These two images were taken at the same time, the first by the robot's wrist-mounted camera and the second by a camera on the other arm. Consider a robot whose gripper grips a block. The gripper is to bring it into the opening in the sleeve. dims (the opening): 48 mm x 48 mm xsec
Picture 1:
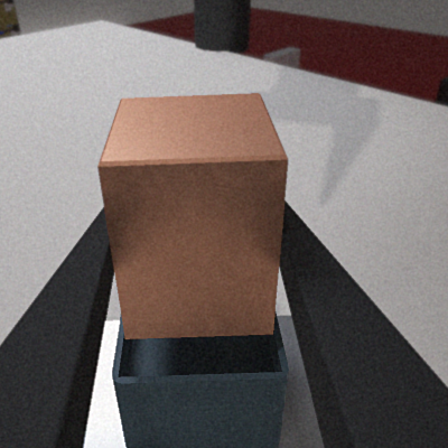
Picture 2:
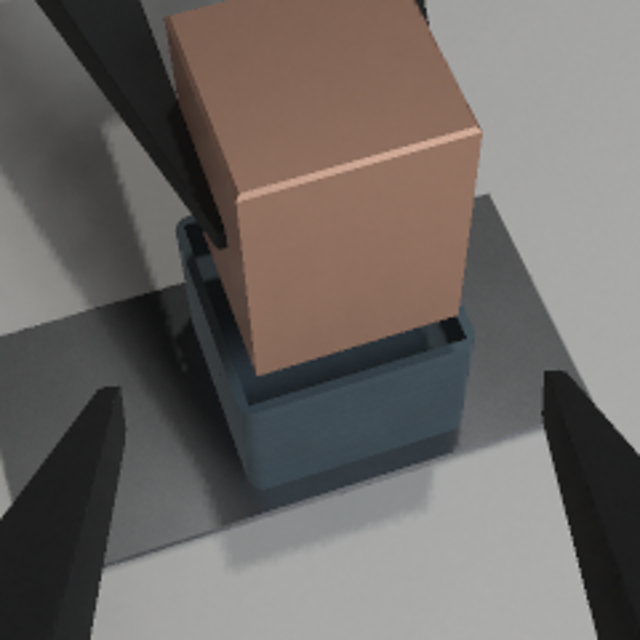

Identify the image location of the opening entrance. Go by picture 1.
[197, 312]

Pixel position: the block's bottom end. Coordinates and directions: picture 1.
[197, 287]

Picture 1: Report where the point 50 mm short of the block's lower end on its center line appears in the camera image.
[192, 150]

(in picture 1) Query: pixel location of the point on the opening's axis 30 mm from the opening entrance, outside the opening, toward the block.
[195, 242]

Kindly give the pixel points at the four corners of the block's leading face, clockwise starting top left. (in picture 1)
[140, 249], [251, 246], [269, 334], [128, 338]

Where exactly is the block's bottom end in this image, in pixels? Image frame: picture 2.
[323, 264]

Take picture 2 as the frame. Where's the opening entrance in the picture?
[321, 280]

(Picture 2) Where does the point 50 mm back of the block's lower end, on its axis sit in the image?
[319, 102]

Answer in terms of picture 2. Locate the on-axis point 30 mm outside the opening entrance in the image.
[319, 195]

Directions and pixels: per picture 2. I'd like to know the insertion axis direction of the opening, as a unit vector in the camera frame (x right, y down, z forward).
[0.02, 0.48, 0.88]

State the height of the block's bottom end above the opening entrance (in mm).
9.5 mm

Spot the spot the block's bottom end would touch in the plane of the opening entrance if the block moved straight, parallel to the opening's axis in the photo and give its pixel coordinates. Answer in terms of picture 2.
[324, 289]

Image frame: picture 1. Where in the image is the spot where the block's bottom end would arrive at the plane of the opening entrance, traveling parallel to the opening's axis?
[198, 307]

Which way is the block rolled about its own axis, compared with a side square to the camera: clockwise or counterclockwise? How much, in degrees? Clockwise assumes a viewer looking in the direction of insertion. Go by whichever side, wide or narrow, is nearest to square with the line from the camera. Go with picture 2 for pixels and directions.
counterclockwise, 18°

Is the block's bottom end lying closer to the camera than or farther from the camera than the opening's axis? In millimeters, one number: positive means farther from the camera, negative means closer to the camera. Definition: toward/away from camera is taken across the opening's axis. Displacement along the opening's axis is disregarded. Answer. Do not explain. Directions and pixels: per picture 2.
-2.3

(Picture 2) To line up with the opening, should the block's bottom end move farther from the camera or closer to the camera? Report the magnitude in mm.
farther, 2.3 mm
